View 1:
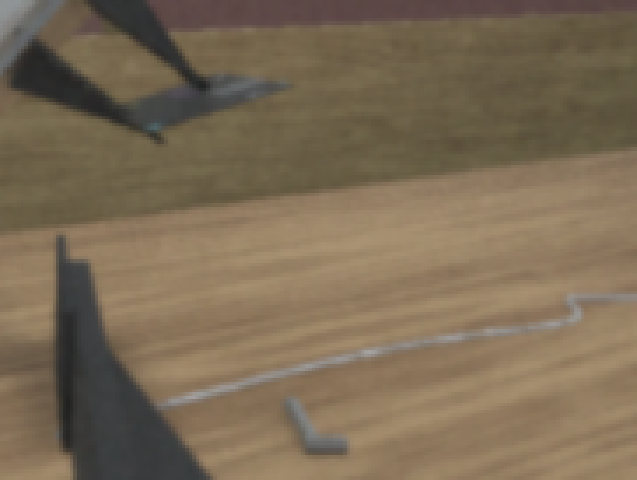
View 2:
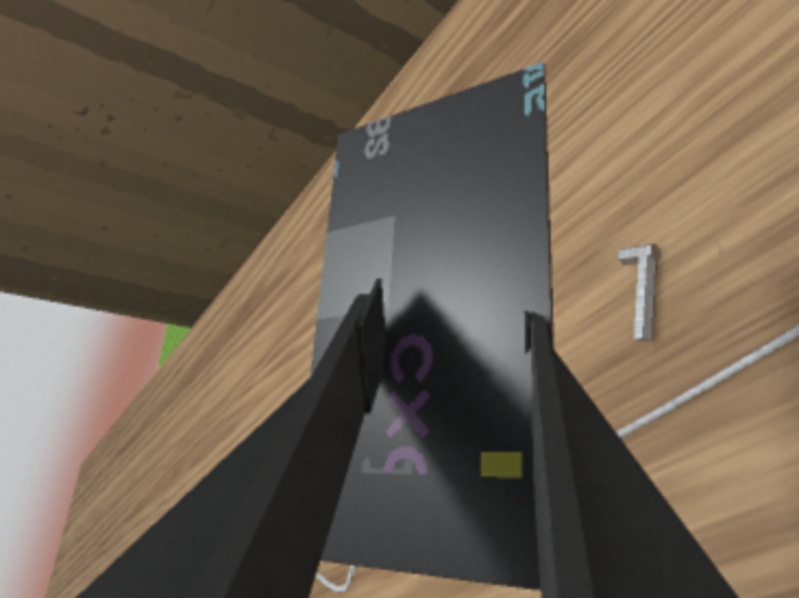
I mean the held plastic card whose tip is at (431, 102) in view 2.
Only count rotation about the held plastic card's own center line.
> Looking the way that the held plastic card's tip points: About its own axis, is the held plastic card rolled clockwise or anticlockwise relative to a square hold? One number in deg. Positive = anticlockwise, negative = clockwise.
32
